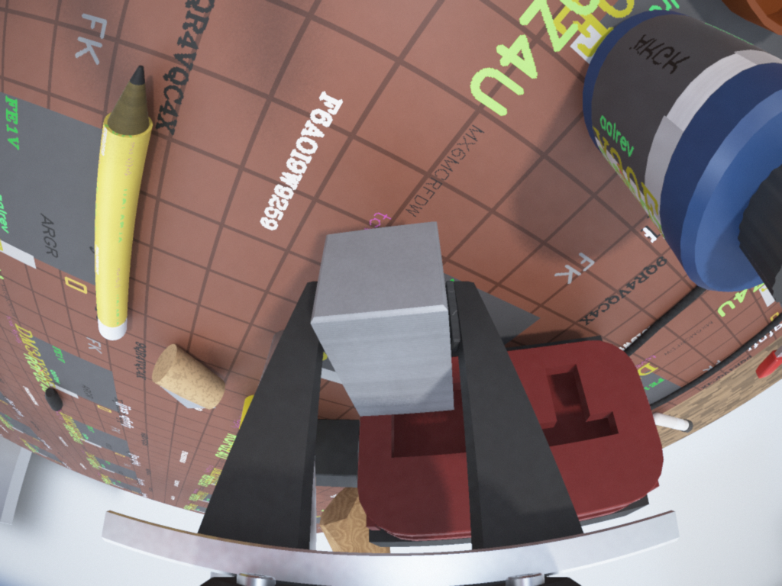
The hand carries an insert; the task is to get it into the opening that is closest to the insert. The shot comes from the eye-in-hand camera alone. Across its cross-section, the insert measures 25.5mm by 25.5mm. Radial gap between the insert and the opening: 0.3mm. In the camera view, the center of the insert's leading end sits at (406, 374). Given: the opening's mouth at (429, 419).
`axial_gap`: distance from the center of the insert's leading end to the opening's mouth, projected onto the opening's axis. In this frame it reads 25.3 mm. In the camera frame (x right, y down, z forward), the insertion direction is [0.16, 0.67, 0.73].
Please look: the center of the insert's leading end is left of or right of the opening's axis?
left

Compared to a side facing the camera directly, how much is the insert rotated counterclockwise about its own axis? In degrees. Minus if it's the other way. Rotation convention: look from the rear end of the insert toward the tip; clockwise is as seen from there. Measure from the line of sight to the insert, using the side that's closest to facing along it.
-11

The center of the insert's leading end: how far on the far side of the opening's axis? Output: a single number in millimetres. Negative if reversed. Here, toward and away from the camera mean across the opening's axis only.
4

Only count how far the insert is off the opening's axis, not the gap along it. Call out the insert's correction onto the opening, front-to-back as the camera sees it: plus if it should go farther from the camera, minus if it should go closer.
-4 mm

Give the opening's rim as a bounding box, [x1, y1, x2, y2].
[391, 381, 472, 457]

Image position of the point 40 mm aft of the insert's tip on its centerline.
(381, 278)

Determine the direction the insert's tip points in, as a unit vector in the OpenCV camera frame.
[0.16, 0.67, 0.73]

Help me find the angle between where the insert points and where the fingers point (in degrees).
93 deg

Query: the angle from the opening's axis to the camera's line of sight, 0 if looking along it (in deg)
23 deg

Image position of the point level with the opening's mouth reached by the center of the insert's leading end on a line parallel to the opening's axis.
(415, 410)
